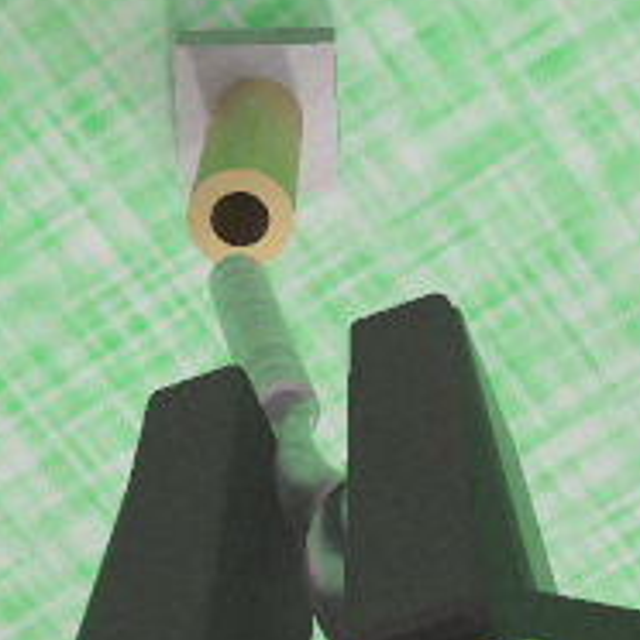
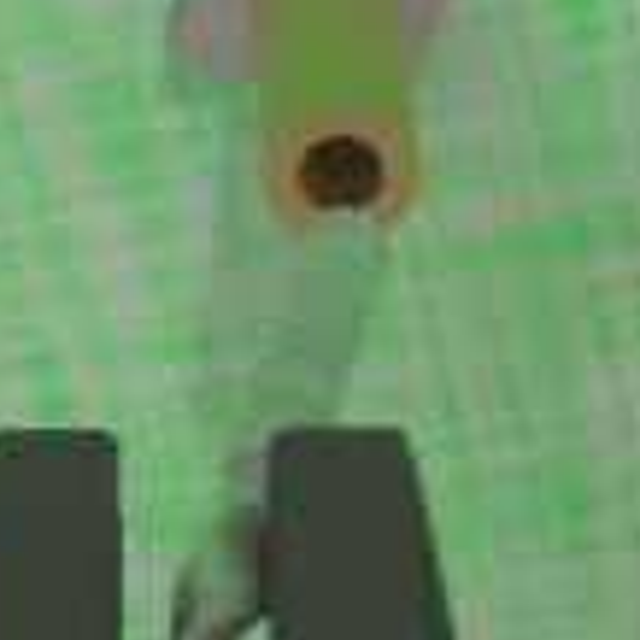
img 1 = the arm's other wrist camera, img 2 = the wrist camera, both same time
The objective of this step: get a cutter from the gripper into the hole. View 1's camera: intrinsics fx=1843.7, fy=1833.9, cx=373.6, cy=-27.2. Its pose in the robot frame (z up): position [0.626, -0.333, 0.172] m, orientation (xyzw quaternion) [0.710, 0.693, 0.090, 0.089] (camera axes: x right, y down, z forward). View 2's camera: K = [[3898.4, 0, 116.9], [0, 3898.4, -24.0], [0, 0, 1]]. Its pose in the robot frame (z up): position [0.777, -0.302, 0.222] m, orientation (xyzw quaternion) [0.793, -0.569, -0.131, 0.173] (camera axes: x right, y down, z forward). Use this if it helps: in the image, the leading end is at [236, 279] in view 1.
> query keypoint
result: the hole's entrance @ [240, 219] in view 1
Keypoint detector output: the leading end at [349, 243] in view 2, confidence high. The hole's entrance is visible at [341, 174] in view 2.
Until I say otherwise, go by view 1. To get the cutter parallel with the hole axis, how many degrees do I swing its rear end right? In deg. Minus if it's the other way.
-11
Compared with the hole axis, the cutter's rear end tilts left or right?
Right
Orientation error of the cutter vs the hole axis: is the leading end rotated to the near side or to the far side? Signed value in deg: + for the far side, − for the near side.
5
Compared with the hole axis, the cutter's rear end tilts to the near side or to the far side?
Near side
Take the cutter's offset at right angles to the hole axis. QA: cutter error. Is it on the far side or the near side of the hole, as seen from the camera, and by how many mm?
Far side, 0.9 mm
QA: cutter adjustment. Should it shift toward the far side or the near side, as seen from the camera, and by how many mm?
Near side, 0.9 mm
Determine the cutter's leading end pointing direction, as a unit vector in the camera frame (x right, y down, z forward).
[-0.20, -0.20, 0.96]
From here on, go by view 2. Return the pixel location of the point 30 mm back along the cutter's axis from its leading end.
[245, 538]
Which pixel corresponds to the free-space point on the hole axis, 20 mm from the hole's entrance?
[357, 358]
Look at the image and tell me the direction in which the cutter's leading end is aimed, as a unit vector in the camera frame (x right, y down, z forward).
[0.21, -0.40, 0.89]
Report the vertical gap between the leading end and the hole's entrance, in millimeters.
9.8 mm
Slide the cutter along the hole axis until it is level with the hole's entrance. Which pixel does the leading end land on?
[341, 157]
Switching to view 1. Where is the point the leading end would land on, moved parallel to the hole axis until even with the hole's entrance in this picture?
[244, 230]
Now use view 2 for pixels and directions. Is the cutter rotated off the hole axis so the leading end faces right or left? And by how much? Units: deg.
Right, 12°
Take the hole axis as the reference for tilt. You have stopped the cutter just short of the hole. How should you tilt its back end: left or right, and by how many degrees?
Right, 12°
